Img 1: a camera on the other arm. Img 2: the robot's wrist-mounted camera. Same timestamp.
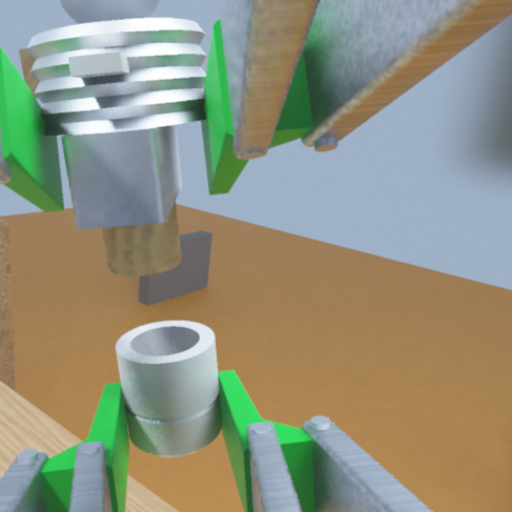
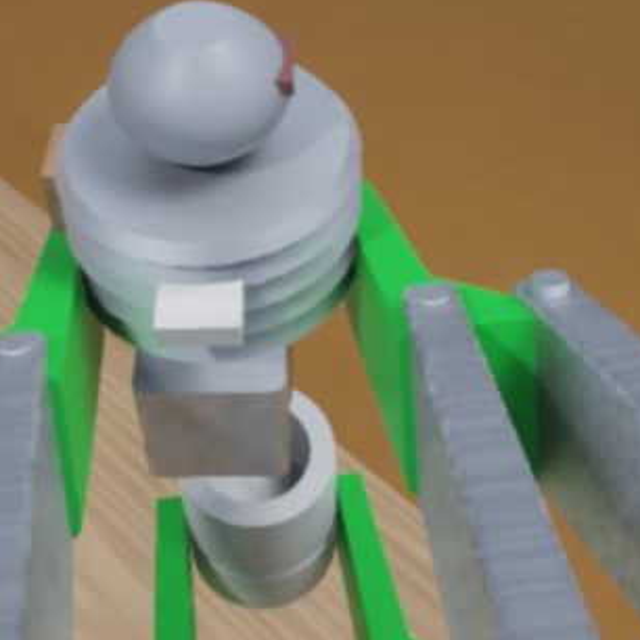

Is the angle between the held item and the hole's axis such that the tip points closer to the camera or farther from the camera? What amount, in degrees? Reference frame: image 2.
0.0°

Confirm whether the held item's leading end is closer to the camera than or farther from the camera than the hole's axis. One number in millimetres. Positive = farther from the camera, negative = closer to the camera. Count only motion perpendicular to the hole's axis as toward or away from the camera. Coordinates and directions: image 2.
-5.1

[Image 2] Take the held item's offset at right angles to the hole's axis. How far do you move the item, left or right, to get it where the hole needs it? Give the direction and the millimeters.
3.0 mm right

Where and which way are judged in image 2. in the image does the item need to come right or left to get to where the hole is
right
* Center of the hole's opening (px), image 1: (165, 340)
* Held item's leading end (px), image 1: (145, 264)
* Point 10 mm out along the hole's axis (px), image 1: (161, 311)
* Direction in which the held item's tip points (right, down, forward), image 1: [0.09, 0.94, 0.34]
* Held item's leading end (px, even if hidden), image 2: (233, 391)
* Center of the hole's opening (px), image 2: (255, 449)
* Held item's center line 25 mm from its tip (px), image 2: (223, 300)
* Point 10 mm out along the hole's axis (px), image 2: (252, 420)
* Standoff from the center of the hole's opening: 27.0 mm
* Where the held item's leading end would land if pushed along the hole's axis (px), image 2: (242, 475)
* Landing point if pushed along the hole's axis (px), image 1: (155, 348)

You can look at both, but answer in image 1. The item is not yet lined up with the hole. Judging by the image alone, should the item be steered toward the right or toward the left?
Toward the right
